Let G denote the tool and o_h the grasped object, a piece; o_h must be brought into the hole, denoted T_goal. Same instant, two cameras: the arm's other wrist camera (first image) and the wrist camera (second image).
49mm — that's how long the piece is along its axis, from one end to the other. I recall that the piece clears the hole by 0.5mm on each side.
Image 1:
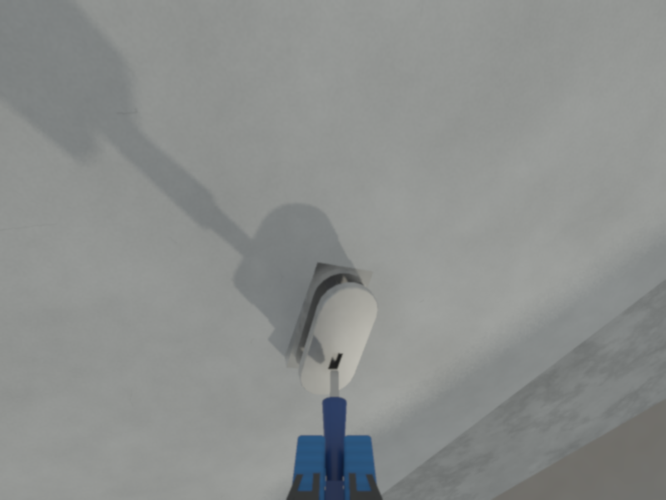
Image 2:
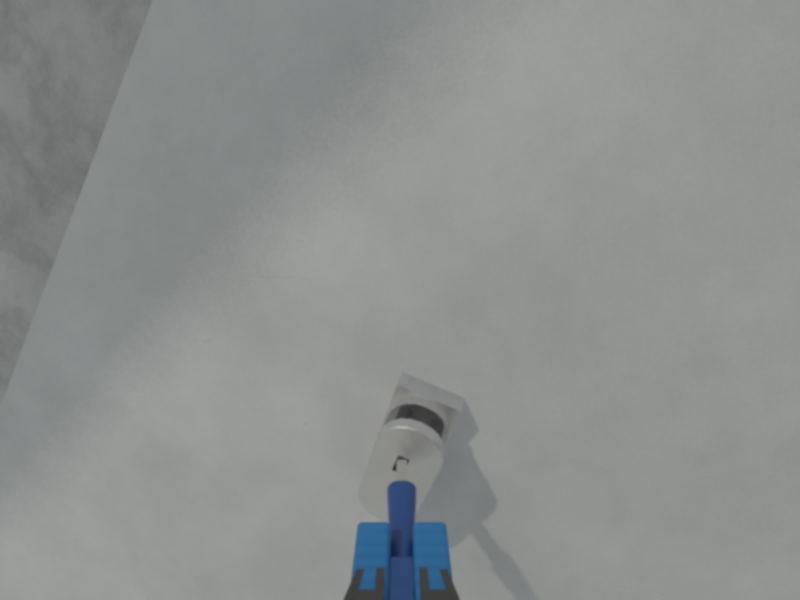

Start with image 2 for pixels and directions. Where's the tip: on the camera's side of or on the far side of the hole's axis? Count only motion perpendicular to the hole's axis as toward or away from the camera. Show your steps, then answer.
Image 2: tip at (401, 467), hole at (400, 465)
Image 1: tip at (334, 375), hole at (335, 361)
Let g be the gap along the axis, d the offset away from image 2's camera, and s the offset to the right in image 2
s ≈ 0.6 mm
In image 2 it looks 0.6 mm out along the axis: 0.77 g + 0.64 d = 0.6
In image 1 it looks 4.4 mm out along the axis: 0.72 g - 0.61 d - 0.33 s = 4.4
Solving: g = 3.6 mm, d = -3.3 mm
Final answer: Camera's side
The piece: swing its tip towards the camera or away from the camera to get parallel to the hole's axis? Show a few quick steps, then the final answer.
If it were straight, the piece would be seen about 51° from end-on
It's seen about 39° from end-on
Its tail end leans 51 - 39 = 12° towards the camera, so its tip points away from the camera
Final answer: Towards
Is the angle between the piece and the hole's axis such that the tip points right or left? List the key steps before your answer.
Tip at (401, 467)
30 mm back along its center line: (401, 555)
If it were straight, that would be at (370, 566)
The difference has a component of 26.5 px right
At about 4.19 px/mm, that's 26.5 / 4.19 = 6.3 mm
Its tail end leans asin(6.3 / 30) = 12° that way, so its tip points left
Final answer: Left
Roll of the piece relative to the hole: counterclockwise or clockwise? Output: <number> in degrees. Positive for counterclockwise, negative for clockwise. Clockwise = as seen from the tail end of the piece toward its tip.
18
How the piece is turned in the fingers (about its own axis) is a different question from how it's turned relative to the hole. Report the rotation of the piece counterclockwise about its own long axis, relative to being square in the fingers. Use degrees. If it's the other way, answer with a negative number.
0
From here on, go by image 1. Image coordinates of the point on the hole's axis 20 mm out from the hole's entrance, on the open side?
(351, 405)
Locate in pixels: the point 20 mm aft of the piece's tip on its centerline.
(334, 431)
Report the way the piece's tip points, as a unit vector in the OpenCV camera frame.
[0.00, -0.54, 0.84]
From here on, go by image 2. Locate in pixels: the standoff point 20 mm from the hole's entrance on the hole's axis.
(382, 521)
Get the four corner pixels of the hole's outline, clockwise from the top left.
(398, 454), (409, 459), (402, 474), (391, 469)
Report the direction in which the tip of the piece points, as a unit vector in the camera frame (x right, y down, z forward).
[0.00, -0.23, 0.97]
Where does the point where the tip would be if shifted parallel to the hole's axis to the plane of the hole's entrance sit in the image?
(404, 459)
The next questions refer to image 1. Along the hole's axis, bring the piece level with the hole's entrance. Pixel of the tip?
(332, 368)
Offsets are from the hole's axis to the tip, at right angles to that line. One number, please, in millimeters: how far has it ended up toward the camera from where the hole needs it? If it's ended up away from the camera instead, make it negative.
-2.7 mm
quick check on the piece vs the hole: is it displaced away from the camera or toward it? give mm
away from the camera, 2.7 mm
